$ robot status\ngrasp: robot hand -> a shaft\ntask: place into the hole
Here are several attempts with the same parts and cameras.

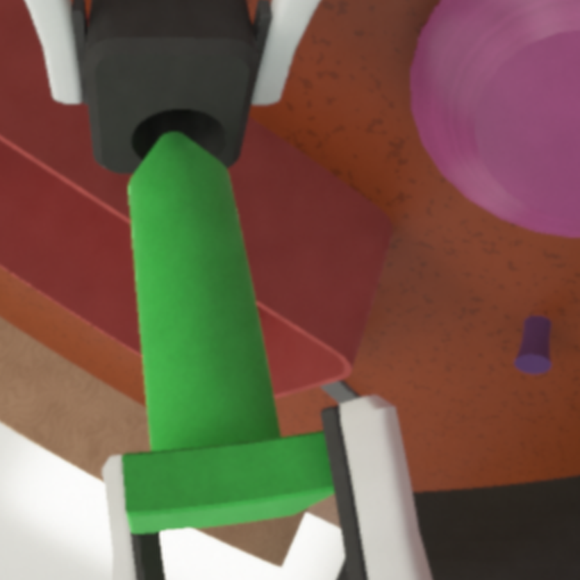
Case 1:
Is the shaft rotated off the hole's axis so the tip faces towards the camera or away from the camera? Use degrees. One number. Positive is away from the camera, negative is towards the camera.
3
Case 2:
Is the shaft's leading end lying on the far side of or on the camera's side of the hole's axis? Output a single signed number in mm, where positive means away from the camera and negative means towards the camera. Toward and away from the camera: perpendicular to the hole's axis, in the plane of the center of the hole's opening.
-1
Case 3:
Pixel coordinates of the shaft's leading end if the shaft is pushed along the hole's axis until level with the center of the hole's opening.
[172, 137]

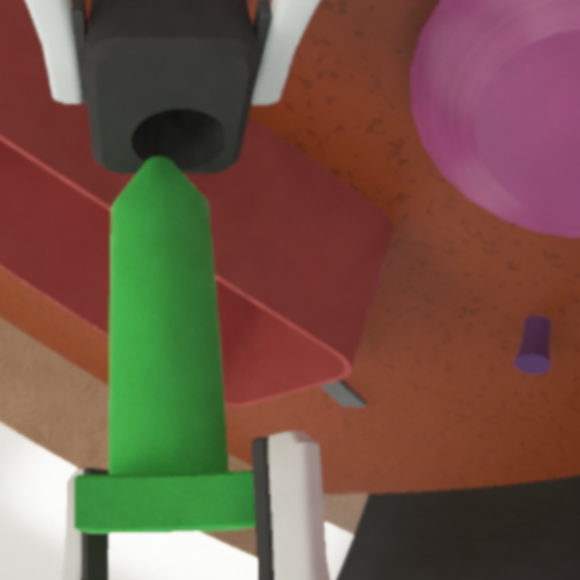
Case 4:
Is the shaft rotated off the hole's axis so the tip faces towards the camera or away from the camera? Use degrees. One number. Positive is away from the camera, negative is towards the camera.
0
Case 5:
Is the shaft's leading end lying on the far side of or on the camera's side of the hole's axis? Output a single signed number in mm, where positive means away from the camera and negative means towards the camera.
4
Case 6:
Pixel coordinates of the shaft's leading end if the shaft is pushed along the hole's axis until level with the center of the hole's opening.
[158, 155]

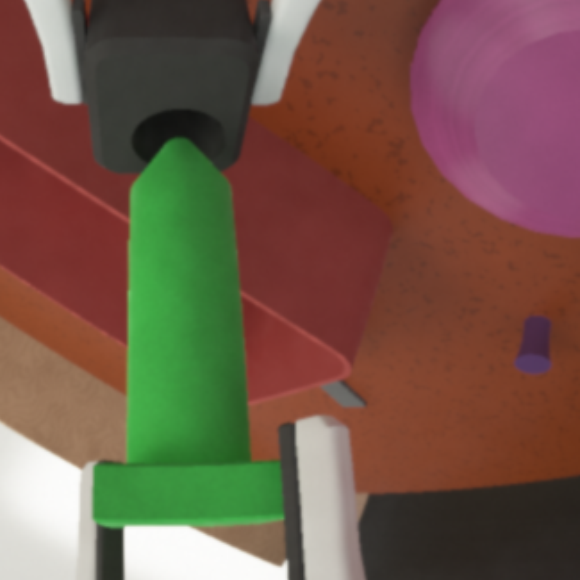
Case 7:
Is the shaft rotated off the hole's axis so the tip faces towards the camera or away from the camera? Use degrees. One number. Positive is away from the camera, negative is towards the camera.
0
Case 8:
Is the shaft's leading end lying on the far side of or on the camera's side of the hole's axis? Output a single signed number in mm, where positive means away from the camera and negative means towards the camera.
0
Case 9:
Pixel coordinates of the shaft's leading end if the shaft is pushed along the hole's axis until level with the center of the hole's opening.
[178, 141]

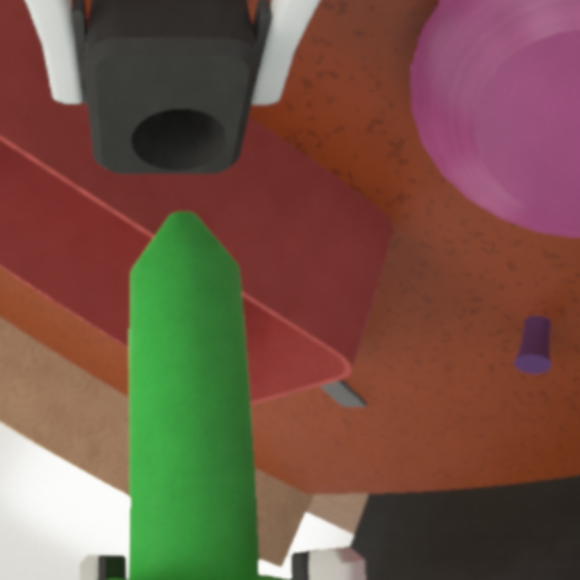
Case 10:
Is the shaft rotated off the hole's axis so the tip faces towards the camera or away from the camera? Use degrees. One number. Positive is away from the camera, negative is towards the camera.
0
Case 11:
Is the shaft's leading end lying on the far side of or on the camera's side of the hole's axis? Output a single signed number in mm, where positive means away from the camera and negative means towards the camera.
0
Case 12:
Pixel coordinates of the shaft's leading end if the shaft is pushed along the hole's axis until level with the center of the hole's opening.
[179, 141]

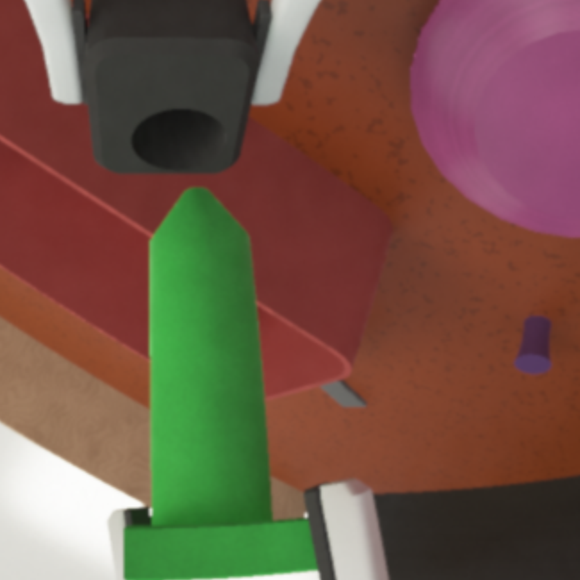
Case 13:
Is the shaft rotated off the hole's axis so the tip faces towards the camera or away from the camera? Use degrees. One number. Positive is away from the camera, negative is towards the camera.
0
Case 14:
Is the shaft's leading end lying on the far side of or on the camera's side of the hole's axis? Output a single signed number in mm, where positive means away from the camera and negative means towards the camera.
6
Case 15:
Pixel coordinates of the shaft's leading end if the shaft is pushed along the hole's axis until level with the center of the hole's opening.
[194, 156]

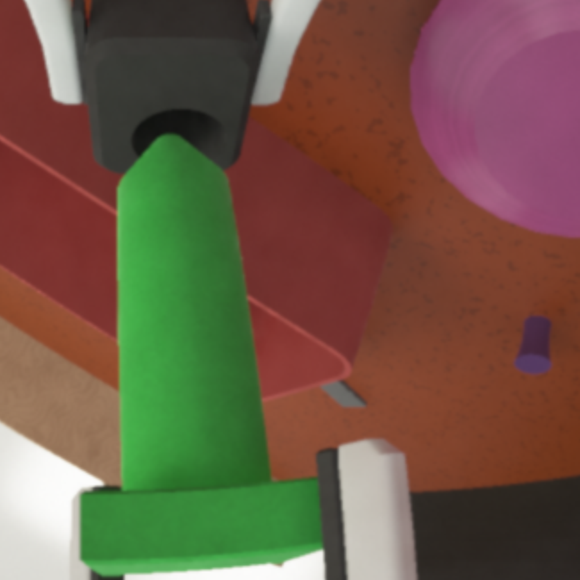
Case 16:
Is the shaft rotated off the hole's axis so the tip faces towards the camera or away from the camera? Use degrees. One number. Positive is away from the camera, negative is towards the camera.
5
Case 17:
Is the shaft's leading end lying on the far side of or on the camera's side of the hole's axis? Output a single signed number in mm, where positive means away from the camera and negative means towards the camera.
-9
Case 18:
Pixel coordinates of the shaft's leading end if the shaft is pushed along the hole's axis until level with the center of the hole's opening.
[168, 113]

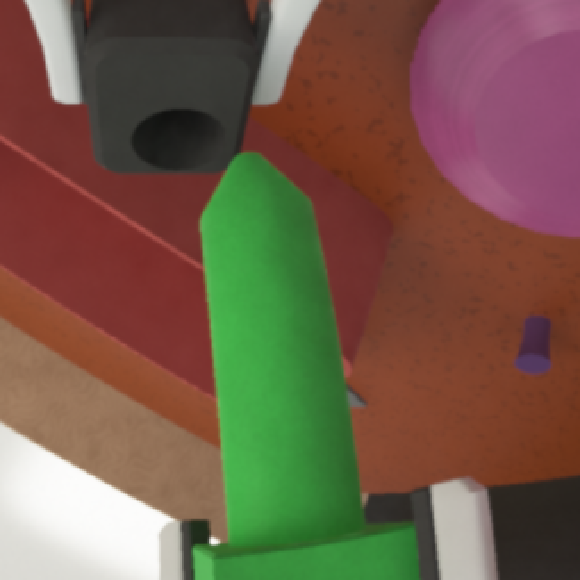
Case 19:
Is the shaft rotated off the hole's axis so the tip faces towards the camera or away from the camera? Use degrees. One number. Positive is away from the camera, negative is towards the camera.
-3
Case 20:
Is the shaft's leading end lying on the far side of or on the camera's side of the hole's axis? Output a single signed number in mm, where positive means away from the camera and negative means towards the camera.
-8
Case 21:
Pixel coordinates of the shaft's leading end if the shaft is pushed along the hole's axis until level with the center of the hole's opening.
[240, 108]

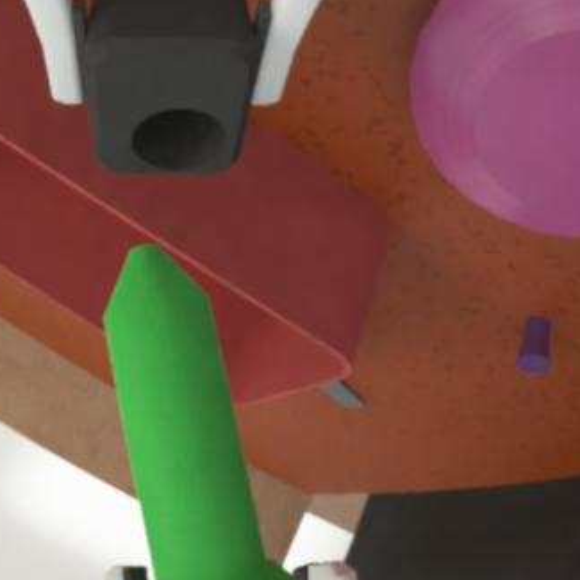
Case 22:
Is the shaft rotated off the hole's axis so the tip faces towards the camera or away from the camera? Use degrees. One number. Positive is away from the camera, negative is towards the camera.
-10
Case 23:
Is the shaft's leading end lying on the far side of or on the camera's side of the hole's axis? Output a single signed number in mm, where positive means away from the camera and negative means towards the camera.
3
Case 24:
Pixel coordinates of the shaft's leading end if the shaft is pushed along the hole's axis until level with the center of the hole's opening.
[144, 152]
